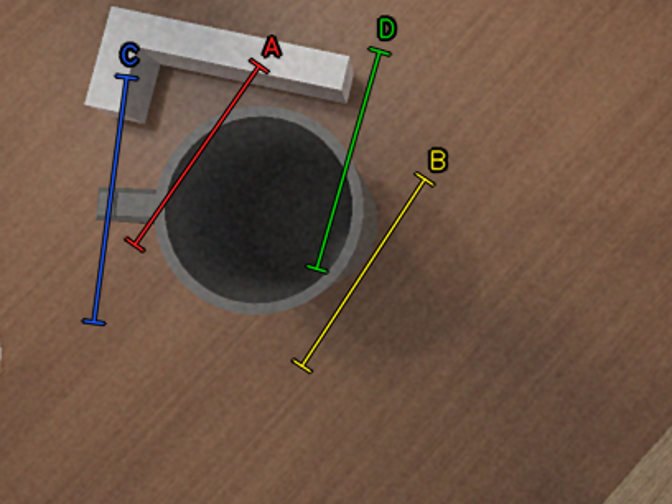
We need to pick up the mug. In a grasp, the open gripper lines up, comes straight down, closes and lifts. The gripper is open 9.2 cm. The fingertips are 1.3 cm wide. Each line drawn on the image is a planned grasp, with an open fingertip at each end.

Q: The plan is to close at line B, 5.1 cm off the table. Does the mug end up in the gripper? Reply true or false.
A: false
